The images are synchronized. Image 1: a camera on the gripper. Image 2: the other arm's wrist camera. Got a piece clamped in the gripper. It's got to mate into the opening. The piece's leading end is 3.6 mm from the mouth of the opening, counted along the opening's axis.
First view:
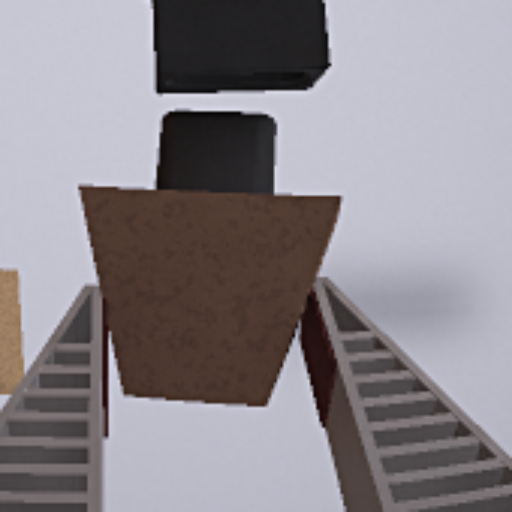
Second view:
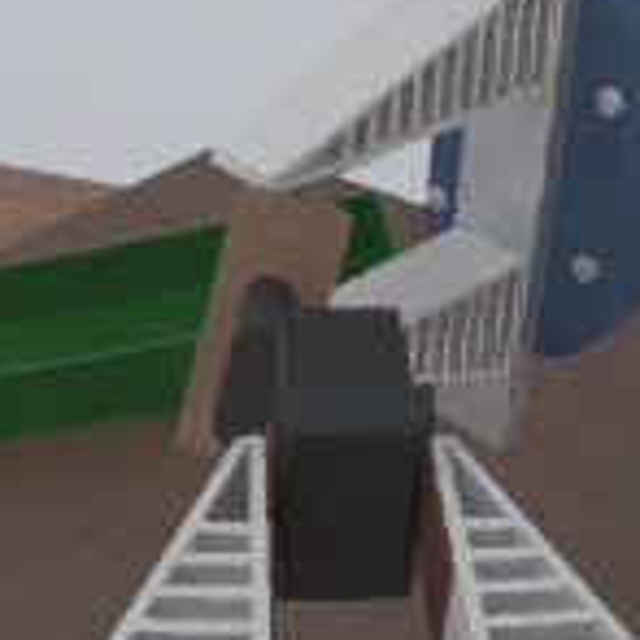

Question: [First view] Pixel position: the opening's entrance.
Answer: [240, 82]
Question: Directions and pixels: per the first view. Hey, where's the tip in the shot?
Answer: [219, 118]
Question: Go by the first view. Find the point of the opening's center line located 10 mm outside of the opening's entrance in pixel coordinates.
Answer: [244, 143]
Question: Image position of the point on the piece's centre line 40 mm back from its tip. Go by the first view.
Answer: [200, 351]
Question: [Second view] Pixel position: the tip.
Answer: [249, 390]
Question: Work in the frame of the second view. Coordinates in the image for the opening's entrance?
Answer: [333, 392]
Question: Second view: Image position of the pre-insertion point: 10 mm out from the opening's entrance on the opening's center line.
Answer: [328, 347]
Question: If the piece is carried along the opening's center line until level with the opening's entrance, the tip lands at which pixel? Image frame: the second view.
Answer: [249, 408]
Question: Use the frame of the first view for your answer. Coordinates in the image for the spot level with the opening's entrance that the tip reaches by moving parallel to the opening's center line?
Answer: [218, 97]
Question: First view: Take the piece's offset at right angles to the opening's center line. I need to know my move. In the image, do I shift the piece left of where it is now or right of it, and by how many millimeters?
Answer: Right of it, 3.9 mm
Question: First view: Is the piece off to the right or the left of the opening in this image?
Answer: The left
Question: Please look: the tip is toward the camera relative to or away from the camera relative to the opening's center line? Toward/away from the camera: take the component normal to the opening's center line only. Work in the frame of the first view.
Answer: Away
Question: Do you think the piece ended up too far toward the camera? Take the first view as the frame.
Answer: No
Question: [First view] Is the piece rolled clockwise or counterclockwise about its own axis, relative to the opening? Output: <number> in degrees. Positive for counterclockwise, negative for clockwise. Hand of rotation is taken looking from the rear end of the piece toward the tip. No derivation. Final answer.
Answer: 12
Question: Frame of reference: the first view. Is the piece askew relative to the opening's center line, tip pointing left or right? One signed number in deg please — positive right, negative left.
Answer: 7
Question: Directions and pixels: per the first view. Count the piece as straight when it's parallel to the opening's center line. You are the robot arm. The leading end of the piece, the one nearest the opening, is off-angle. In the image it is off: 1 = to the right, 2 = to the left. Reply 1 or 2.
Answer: 1
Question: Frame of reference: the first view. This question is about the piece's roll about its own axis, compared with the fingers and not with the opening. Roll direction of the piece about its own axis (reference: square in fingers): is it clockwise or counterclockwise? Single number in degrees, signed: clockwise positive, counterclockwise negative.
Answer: -11
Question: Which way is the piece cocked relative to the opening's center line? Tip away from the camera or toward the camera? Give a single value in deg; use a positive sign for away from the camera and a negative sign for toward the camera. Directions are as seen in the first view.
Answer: 7
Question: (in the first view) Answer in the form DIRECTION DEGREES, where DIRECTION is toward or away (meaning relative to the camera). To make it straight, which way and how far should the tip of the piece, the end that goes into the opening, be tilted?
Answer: toward 7
